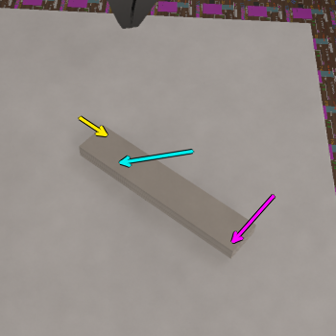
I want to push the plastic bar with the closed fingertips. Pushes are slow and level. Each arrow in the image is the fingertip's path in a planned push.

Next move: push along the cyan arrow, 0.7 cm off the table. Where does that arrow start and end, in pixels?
From (191, 151) to (121, 162)

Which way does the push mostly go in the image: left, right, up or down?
left

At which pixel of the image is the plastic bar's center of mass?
(163, 188)

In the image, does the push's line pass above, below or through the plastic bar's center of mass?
Above it

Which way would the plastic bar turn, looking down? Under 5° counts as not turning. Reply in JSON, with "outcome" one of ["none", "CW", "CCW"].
{"outcome": "CCW"}
